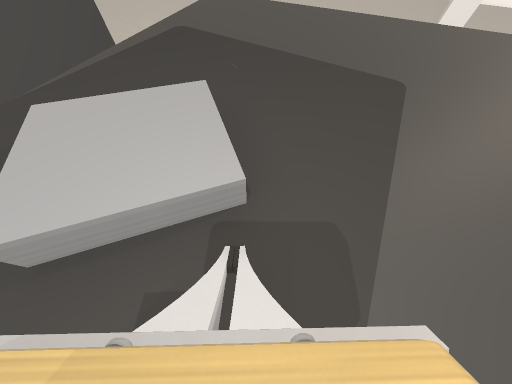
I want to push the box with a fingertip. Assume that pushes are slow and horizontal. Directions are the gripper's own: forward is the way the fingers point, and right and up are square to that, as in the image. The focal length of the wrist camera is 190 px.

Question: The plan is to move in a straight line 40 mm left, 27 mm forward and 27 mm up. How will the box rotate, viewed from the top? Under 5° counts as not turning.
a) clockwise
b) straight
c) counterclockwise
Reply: b
